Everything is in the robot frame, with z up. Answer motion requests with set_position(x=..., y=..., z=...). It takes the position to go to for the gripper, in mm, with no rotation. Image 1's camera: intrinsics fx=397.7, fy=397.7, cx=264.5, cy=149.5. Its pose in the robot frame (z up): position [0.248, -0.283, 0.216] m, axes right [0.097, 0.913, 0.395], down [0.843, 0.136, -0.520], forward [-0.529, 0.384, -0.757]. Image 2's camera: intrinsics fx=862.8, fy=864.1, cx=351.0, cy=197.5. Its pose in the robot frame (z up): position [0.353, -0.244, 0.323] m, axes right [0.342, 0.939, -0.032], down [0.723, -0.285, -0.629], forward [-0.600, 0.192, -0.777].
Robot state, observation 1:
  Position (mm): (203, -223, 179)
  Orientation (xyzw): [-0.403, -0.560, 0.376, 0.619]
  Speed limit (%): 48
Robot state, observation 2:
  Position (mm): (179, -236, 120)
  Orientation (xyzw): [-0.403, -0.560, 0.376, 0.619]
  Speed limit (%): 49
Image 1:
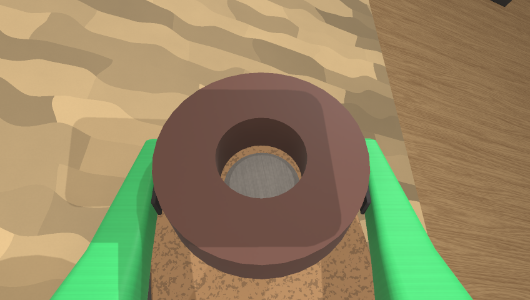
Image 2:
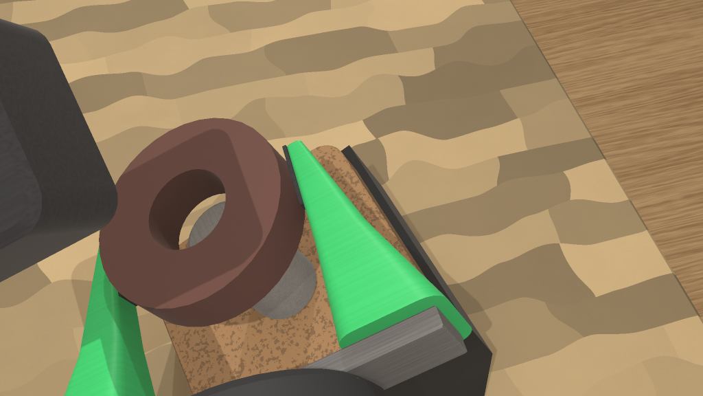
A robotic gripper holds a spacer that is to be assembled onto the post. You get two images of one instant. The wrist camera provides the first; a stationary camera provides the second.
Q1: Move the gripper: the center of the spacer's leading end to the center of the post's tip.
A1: set_position(x=179, y=-235, z=118)

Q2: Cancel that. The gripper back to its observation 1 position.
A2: set_position(x=203, y=-223, z=179)

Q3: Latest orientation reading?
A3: [-0.403, -0.560, 0.376, 0.619]

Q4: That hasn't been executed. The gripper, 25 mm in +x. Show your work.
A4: Now at (179, -236, 120)
Move by (25, 0, 0)
x: 179 + 25 = 204
y: -236 + 0 = -236
z: 120 + 0 = 120
Answer: set_position(x=204, y=-236, z=120)
